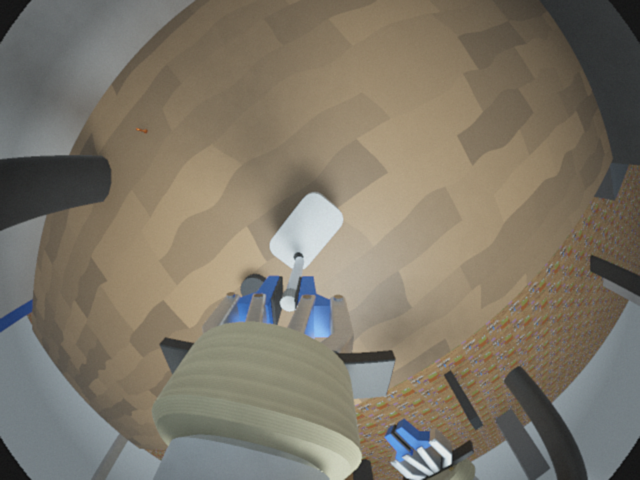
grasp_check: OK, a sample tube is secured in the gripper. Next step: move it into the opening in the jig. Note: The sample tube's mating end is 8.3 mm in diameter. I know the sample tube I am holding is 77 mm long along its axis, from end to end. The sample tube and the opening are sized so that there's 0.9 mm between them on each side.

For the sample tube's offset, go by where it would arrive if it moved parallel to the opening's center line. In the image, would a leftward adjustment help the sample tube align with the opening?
Yes
